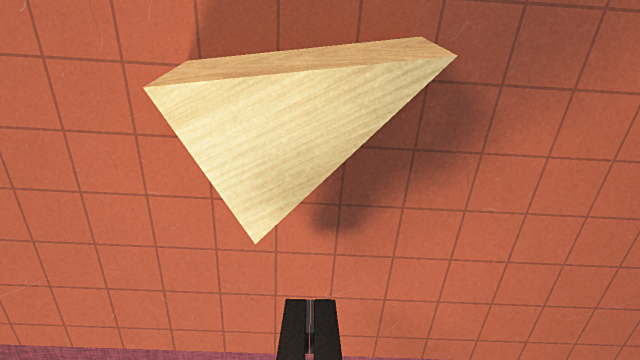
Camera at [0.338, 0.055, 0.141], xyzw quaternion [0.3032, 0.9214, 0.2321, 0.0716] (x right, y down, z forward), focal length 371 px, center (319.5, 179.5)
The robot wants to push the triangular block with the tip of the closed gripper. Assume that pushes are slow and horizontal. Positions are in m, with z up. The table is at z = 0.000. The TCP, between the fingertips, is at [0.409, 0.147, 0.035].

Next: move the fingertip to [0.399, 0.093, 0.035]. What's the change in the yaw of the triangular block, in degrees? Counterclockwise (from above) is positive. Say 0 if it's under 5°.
-18

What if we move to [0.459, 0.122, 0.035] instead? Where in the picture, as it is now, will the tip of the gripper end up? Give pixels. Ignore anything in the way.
[177, 328]

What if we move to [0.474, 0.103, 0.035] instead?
[117, 317]

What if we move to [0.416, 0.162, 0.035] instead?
[318, 338]

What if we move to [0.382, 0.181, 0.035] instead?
[413, 329]

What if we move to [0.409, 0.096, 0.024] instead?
[229, 210]

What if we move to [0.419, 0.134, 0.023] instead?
[274, 283]
